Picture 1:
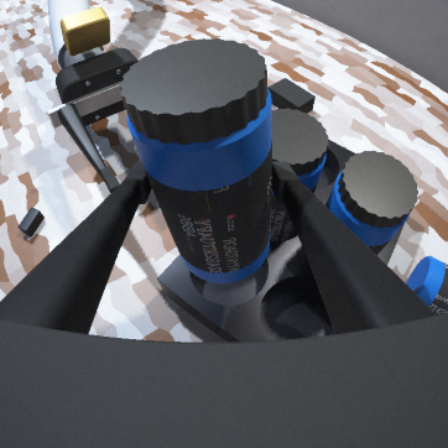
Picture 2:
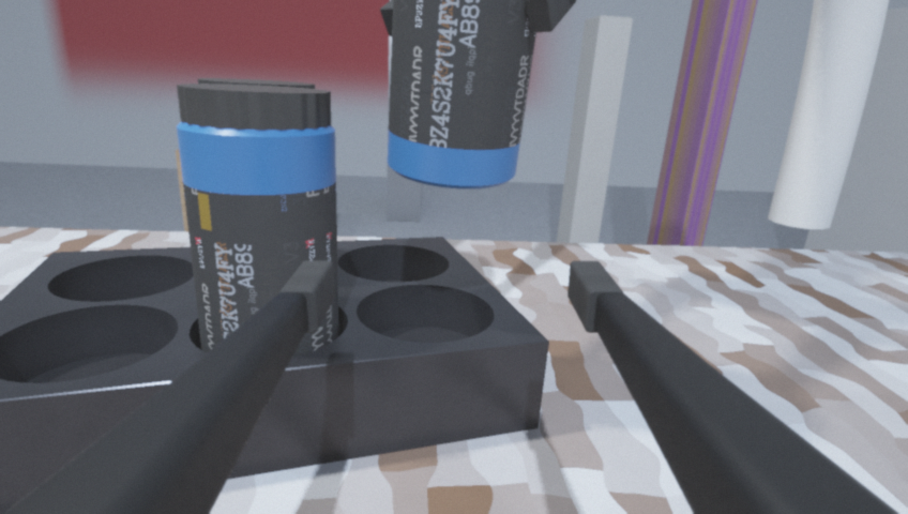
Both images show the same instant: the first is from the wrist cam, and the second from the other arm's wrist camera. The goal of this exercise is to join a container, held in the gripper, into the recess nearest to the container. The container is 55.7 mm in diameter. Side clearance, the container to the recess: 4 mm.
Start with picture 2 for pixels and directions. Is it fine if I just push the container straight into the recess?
Not yet. Swing the container's back end 6° away from the camera, pivoting on its leading end. Move the container 8.3 mm left and 5.9 mm toward the camera. Then push it straight in.
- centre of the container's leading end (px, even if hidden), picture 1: (224, 243)
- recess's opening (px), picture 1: (229, 267)
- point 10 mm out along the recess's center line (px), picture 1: (229, 262)
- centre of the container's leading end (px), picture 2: (451, 170)
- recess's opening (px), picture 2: (425, 310)
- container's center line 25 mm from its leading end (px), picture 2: (456, 111)
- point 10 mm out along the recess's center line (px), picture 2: (426, 290)
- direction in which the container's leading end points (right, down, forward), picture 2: [-0.09, 0.89, 0.44]
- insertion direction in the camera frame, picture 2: [-0.06, 0.94, 0.34]
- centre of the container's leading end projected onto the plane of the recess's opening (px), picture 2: (443, 305)
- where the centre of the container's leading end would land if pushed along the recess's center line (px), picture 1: (224, 278)
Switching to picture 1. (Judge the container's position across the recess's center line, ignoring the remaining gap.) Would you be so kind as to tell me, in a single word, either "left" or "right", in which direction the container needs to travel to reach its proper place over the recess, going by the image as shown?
right
